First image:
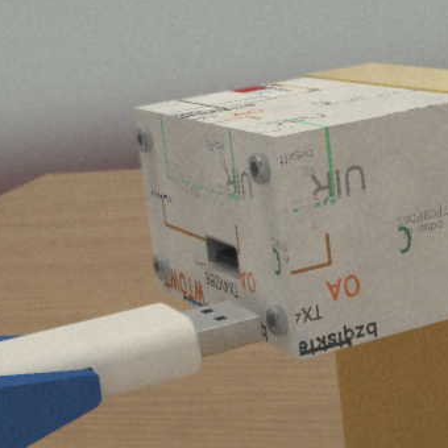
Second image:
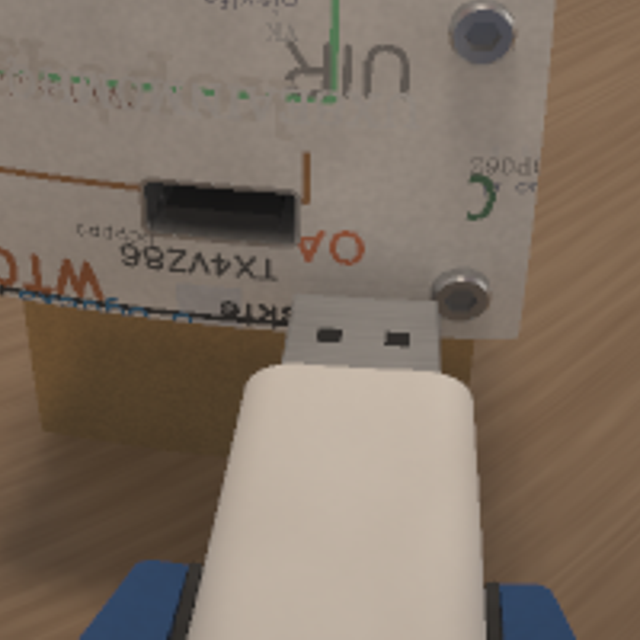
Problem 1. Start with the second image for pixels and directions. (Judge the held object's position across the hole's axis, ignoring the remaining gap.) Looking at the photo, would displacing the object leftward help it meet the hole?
Yes
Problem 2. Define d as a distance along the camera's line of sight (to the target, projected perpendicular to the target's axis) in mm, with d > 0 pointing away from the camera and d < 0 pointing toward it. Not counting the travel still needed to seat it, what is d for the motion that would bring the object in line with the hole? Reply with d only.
-6
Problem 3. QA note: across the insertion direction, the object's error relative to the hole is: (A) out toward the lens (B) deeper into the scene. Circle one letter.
B
